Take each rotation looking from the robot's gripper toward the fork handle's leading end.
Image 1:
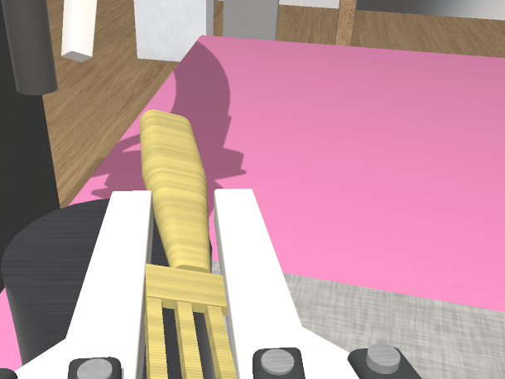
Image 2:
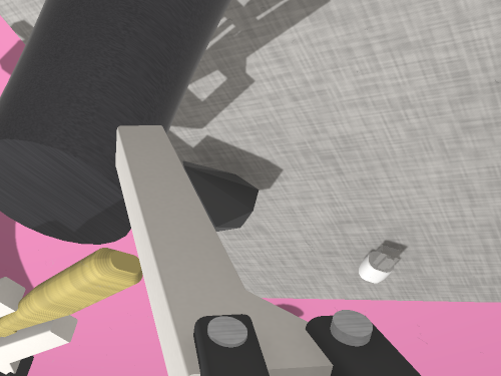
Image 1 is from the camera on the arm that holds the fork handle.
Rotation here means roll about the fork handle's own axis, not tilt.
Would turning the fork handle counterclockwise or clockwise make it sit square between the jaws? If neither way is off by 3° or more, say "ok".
Counterclockwise
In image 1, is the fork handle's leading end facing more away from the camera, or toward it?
Away
